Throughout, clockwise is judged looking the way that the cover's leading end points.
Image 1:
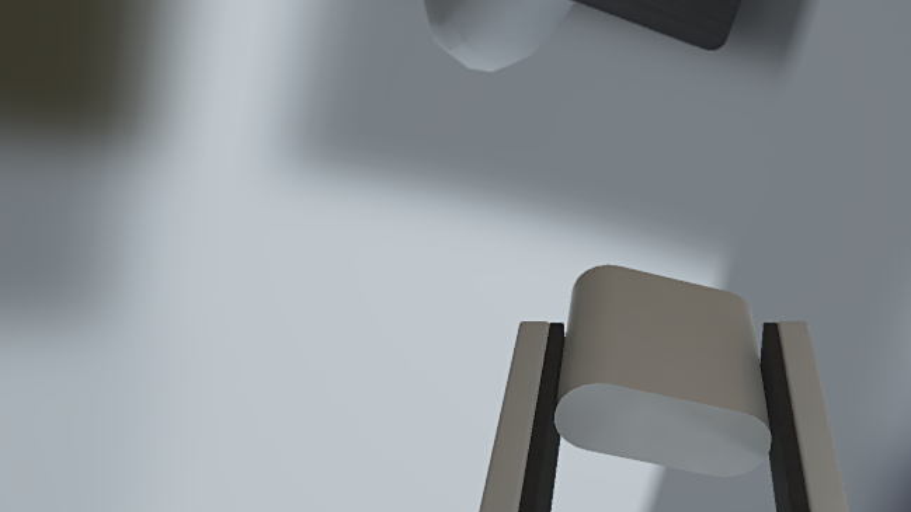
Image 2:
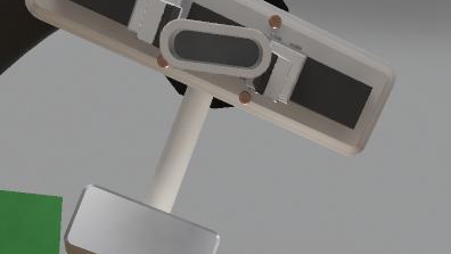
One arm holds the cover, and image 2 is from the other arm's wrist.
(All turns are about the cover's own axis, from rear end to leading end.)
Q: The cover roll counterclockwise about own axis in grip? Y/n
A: No
